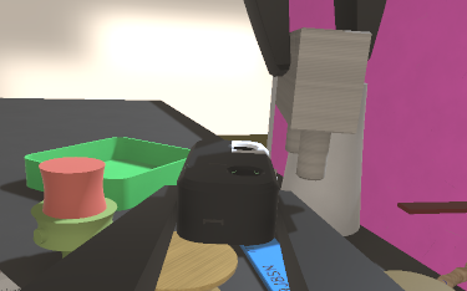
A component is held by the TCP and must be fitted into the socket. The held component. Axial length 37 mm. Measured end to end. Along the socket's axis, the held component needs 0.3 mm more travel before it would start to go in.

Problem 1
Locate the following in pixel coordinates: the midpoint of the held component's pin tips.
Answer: (302, 162)
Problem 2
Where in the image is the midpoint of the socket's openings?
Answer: (244, 157)
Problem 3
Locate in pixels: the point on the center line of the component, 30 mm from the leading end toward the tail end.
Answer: (314, 60)
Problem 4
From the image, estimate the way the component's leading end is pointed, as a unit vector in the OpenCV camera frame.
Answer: [-0.06, 0.95, 0.31]
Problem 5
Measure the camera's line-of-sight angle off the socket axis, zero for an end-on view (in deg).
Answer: 76.4 degrees
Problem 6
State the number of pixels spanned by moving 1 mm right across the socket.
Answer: 3.2
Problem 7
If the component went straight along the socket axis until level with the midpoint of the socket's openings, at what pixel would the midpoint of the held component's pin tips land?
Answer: (302, 163)
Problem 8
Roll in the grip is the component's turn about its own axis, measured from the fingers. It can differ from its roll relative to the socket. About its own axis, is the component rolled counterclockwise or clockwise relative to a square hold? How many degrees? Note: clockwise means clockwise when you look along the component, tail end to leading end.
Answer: Clockwise, 3.3 degrees
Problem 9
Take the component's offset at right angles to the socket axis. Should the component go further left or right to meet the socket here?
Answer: left
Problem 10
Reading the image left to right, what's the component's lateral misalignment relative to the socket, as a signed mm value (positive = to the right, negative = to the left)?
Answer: +18.1 mm
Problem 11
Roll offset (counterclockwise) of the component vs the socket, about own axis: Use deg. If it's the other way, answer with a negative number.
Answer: -0.9
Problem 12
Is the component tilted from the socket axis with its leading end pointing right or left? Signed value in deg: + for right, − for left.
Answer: -1.0
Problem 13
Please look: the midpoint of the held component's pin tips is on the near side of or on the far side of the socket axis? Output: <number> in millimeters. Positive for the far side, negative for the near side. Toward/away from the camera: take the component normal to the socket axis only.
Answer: -3.0
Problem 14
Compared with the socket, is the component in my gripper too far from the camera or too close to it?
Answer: It's too close to the camera.
